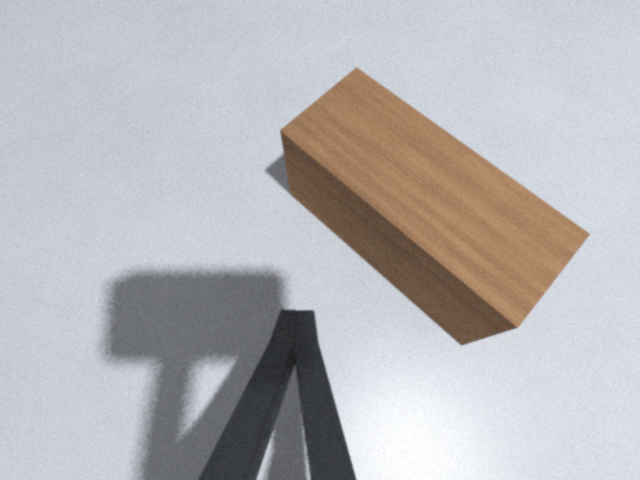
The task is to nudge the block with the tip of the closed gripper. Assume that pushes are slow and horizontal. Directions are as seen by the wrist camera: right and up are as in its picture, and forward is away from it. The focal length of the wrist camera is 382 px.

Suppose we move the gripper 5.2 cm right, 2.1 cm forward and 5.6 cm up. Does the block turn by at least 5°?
Yes
